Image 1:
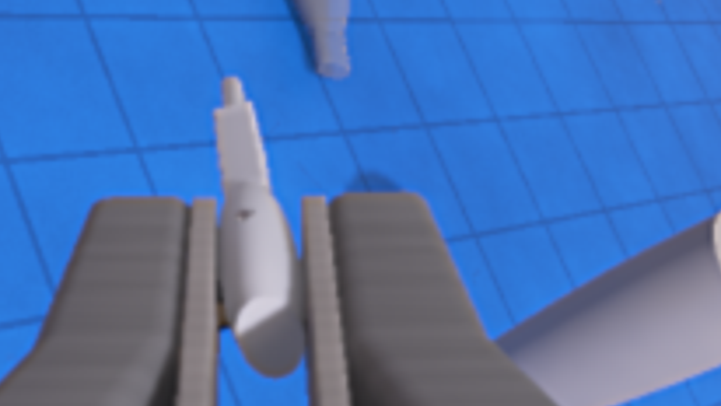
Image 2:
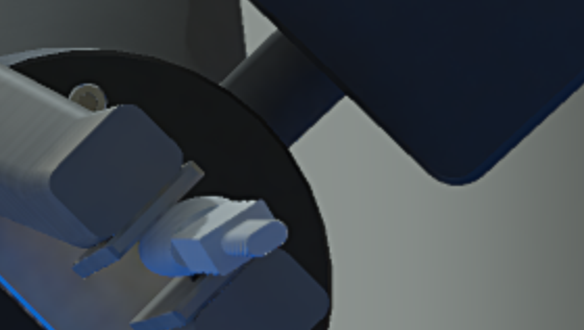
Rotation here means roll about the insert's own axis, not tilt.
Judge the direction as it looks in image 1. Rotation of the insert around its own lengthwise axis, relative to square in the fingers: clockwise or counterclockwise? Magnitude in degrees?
13 degrees counterclockwise

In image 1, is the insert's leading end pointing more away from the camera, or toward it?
Away

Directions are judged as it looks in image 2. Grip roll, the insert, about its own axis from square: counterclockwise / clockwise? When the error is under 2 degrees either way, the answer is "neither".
Clockwise
